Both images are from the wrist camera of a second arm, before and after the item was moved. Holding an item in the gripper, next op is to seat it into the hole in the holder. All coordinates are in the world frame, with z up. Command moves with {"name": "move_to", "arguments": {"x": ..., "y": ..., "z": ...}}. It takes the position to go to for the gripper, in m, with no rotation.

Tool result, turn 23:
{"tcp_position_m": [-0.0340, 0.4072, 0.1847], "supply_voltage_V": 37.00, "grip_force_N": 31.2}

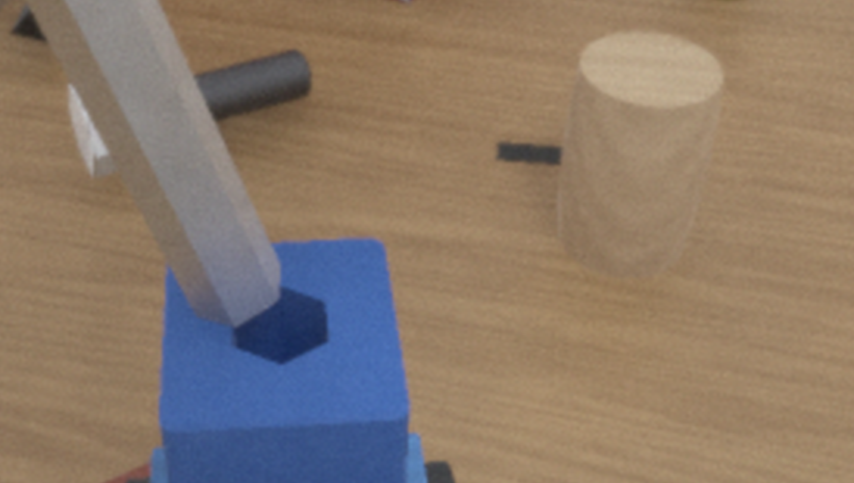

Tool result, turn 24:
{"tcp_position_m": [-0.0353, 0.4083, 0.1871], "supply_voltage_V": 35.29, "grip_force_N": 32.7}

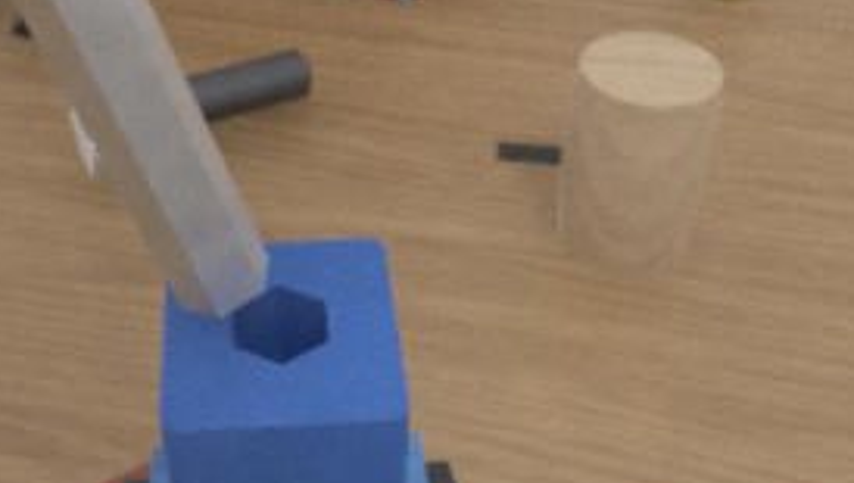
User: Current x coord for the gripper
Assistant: -0.0353
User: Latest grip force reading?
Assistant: 32.7 N
